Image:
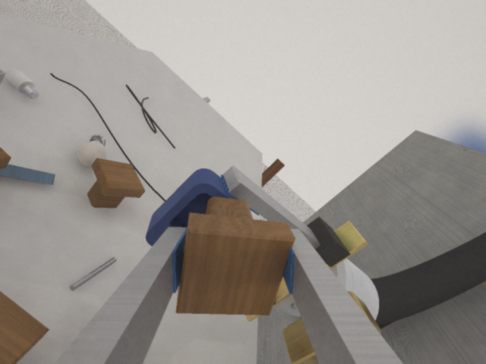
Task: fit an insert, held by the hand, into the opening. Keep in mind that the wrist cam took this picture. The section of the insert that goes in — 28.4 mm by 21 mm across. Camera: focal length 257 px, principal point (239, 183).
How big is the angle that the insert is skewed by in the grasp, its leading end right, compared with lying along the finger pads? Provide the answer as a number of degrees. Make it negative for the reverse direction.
-8
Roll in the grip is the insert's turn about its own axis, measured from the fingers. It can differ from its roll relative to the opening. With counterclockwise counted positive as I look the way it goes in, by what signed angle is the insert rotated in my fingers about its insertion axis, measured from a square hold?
-10°
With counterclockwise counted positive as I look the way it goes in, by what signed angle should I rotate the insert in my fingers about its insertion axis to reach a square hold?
10°
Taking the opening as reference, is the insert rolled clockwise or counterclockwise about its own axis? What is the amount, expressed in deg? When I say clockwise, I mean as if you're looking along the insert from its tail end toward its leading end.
33 degrees counterclockwise
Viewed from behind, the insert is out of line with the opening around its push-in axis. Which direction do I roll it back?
Clockwise
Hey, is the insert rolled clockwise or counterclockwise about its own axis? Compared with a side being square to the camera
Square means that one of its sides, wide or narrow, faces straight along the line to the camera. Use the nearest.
clockwise
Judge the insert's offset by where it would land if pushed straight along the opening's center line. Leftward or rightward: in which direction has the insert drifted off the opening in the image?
Rightward
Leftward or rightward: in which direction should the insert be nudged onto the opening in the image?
Leftward
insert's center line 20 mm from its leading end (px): (228, 245)
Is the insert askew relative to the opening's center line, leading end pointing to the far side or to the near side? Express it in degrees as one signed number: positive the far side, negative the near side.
7
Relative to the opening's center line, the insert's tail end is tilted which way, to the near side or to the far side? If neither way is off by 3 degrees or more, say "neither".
near side
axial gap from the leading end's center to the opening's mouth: 5 mm
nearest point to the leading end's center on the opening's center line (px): (200, 225)
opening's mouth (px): (200, 219)
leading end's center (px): (224, 222)
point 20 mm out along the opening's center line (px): (199, 245)
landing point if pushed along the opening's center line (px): (223, 216)
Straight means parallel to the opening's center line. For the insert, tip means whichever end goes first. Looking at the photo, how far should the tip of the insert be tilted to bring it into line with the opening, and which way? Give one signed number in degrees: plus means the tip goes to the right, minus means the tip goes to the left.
2°
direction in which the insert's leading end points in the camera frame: [-0.15, -0.39, 0.91]
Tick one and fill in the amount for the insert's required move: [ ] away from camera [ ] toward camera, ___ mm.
Away from camera, 1 mm
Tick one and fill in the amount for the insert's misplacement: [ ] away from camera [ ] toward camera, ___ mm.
Toward camera, 1 mm
